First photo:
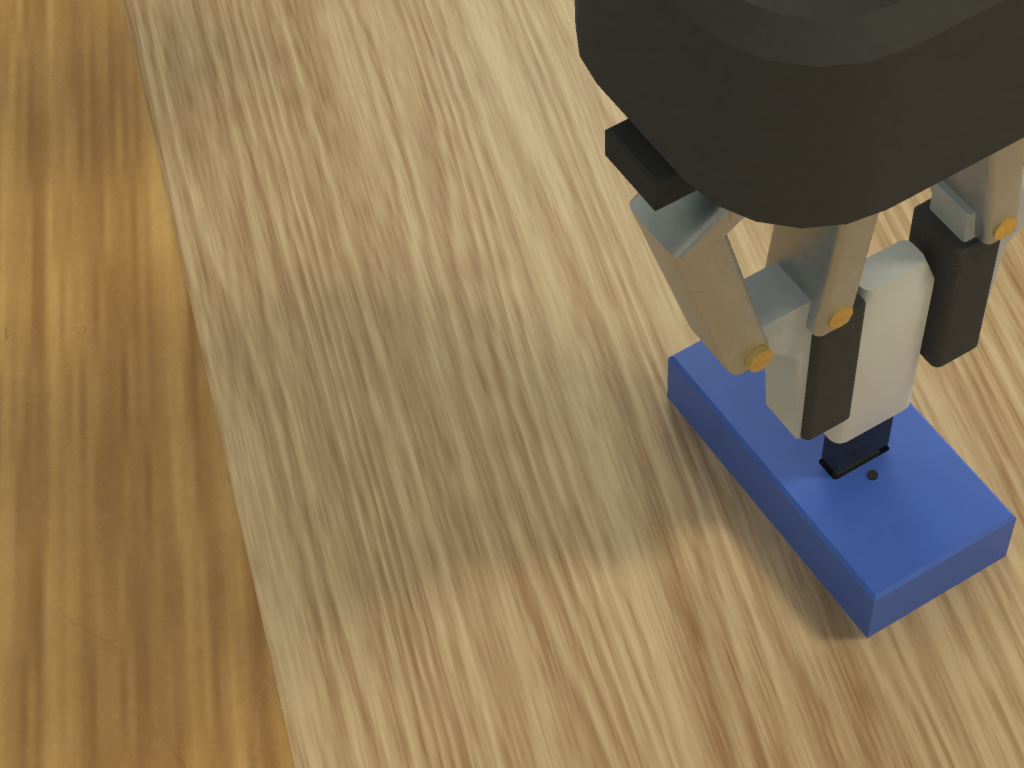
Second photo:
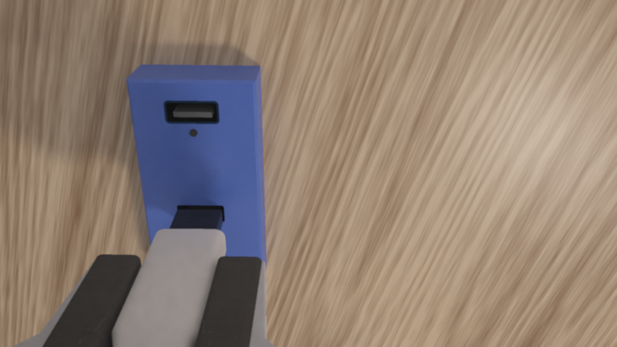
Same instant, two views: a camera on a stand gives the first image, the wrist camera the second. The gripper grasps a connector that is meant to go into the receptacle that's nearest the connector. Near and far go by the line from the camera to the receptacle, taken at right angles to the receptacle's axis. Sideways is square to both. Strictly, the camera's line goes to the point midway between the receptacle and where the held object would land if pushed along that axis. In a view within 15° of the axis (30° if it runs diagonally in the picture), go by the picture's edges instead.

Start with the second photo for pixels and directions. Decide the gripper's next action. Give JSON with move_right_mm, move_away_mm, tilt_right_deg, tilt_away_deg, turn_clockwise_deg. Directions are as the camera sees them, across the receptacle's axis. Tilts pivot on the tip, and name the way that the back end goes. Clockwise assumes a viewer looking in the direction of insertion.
{"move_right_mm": 0.0, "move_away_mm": 0.0, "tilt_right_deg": 0, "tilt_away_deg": 0, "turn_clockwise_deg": 0}
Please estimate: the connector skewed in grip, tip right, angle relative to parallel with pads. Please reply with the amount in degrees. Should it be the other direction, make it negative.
-0.7
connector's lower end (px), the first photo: [854, 450]
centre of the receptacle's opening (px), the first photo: [854, 454]
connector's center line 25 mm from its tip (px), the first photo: [869, 367]
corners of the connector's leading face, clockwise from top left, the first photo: [820, 456], [873, 427], [889, 444], [835, 473]
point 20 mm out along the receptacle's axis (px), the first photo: [864, 390]
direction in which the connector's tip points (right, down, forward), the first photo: [0.03, 0.59, 0.81]
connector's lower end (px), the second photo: [200, 216]
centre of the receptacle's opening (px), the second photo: [201, 213]
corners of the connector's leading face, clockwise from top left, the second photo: [176, 209], [221, 209], [222, 223], [178, 223]
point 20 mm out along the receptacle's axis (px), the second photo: [185, 256]
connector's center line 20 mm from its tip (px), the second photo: [185, 260]
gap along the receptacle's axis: 1 mm
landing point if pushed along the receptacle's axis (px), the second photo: [201, 213]
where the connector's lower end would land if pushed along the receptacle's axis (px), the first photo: [854, 455]
